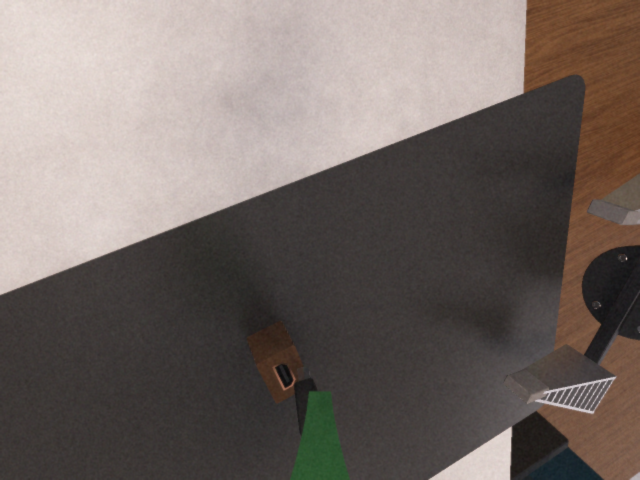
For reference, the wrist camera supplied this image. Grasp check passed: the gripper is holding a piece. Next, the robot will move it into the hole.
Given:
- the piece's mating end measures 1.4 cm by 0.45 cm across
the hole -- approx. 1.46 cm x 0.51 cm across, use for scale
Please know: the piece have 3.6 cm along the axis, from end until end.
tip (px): (306, 376)
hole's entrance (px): (285, 375)
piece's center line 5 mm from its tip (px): (307, 386)
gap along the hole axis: 2.7 mm

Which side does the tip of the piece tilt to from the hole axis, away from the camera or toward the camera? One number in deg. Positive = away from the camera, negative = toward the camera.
-1

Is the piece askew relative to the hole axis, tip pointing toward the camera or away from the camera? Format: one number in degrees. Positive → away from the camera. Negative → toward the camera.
-1

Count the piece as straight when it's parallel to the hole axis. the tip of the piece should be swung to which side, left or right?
left

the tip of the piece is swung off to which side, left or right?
right

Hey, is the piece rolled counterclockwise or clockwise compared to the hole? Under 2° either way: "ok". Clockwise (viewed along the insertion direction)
ok

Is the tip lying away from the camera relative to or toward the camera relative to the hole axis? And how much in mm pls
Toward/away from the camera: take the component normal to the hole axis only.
away, 4.1 mm
